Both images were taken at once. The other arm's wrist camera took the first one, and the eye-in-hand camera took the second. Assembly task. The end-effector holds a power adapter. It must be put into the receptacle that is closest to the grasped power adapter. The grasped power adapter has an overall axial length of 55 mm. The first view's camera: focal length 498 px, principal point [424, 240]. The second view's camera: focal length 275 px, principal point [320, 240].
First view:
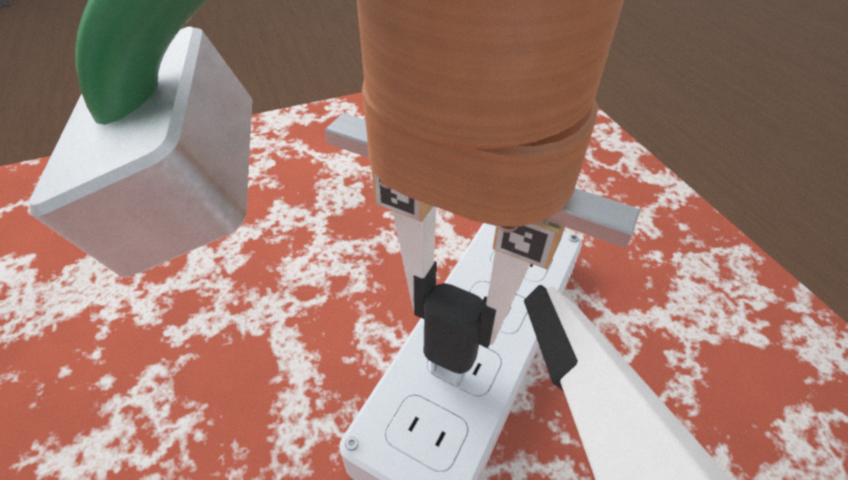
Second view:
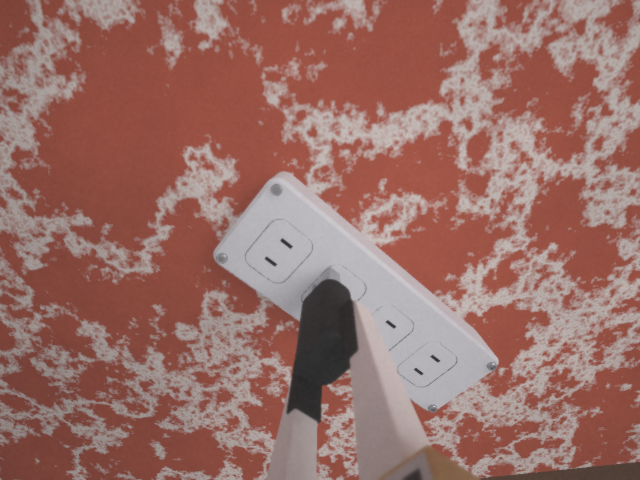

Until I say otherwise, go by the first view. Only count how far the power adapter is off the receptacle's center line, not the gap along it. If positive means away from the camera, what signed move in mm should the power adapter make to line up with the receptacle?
+6.9 mm
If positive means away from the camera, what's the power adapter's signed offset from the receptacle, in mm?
-6.9 mm
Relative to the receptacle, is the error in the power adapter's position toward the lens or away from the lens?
Toward the lens
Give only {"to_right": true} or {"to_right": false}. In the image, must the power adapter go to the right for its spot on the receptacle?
{"to_right": true}
